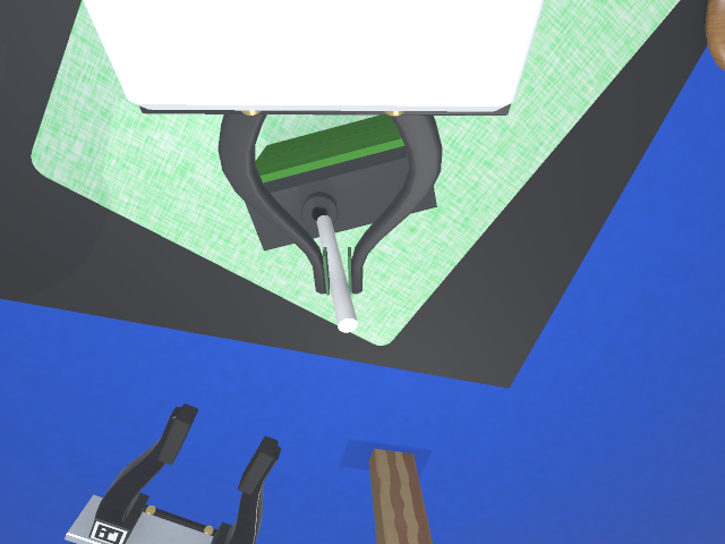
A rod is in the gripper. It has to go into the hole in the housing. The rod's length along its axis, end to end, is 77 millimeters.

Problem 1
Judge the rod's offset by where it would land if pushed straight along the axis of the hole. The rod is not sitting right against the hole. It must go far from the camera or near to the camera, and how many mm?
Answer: Near to the camera, by 2.9 mm.

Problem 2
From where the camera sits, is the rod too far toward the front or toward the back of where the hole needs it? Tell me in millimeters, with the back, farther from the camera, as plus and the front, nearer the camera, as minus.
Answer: +2.9 mm

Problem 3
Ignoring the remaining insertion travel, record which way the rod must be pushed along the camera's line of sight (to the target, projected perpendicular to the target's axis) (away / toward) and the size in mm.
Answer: Toward, 2.9 mm

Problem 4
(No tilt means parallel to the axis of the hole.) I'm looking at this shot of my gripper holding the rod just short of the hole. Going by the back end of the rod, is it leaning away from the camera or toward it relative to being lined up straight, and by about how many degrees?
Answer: Away from the camera, 10°

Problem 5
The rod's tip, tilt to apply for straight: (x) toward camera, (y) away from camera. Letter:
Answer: y

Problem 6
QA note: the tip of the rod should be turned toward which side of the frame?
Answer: Right

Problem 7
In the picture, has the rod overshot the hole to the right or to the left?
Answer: It has overshot to the right.

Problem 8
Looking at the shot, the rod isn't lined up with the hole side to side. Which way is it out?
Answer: Right
